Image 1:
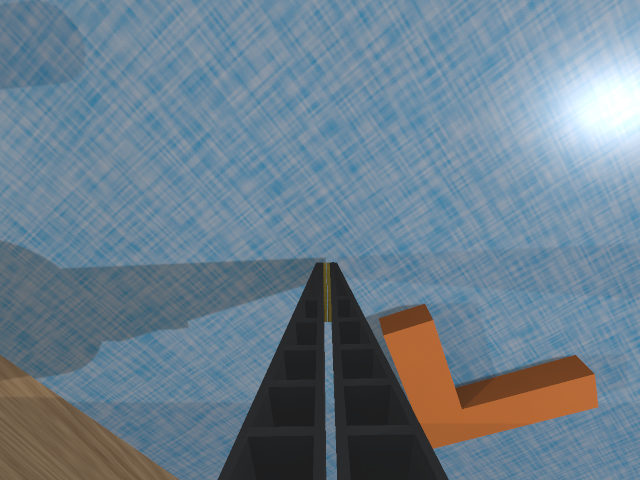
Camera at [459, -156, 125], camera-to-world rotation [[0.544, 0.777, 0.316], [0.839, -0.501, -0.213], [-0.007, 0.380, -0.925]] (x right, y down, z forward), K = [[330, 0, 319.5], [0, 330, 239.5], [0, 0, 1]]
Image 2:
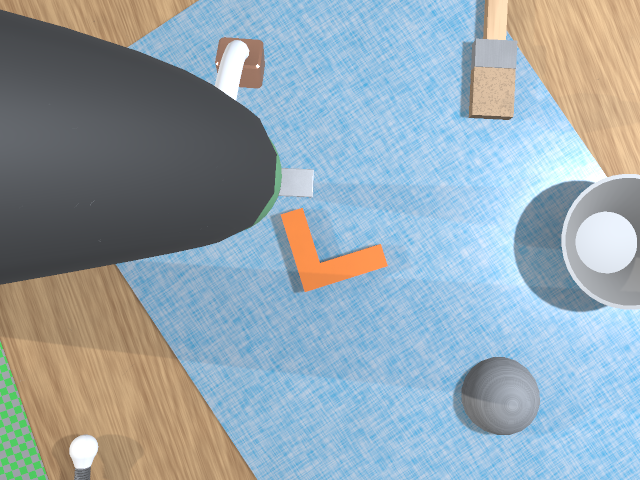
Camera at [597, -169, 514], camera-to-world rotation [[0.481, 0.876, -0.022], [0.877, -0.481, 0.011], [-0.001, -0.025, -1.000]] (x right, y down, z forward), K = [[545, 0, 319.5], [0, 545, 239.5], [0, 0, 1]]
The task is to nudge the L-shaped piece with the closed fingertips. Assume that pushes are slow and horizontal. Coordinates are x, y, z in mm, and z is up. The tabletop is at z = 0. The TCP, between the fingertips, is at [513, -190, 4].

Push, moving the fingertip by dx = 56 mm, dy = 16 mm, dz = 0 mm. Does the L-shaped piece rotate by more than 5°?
No.

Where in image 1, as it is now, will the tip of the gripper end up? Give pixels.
[423, 348]

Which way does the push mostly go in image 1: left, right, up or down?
right

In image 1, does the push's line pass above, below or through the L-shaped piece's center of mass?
Through it
